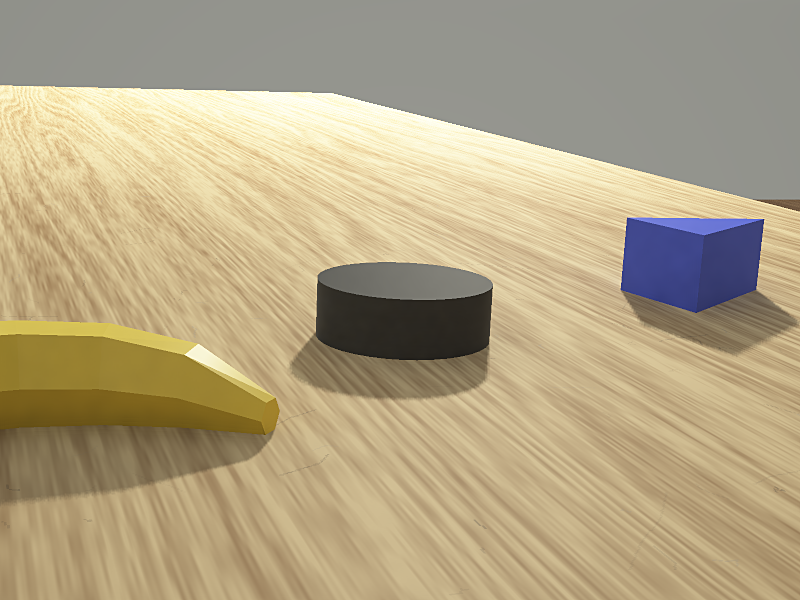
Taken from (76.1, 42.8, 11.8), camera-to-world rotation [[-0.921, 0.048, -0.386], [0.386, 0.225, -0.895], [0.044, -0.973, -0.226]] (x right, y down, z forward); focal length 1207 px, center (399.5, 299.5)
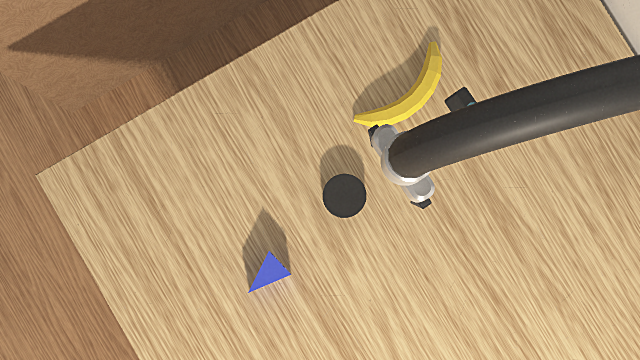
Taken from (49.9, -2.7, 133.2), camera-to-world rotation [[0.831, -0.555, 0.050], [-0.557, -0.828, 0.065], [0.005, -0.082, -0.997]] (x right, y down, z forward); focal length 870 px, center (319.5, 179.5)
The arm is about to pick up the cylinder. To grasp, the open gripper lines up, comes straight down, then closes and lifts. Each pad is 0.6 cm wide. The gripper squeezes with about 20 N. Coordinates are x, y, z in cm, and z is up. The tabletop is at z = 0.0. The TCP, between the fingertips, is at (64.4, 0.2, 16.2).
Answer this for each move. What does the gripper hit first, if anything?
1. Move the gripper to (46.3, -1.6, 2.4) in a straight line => Nothing
